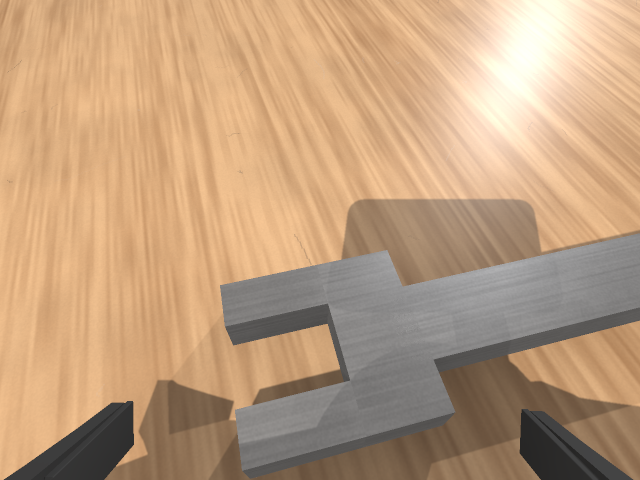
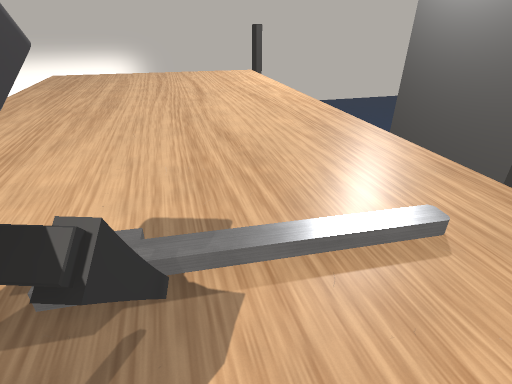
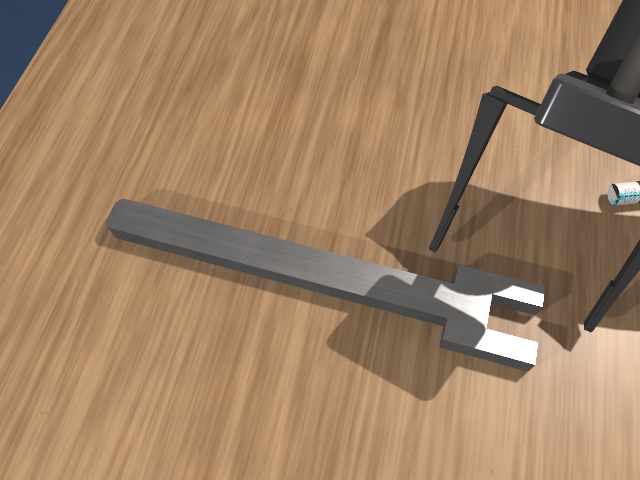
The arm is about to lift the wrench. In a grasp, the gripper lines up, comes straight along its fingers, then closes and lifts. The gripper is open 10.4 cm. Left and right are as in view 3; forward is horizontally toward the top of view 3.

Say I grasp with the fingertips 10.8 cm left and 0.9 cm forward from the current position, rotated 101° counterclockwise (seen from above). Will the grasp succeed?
Yes
